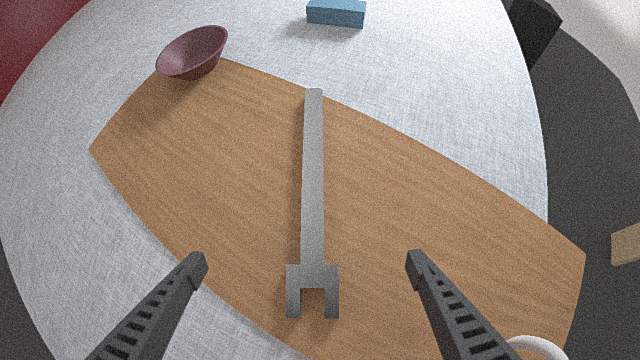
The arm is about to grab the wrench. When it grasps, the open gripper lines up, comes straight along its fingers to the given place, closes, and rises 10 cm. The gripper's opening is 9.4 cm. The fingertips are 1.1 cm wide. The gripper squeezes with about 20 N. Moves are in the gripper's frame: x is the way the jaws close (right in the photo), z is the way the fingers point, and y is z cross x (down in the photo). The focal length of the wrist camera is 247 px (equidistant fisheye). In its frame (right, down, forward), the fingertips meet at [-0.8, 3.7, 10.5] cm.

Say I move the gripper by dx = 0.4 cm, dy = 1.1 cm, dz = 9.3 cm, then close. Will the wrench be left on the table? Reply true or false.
false
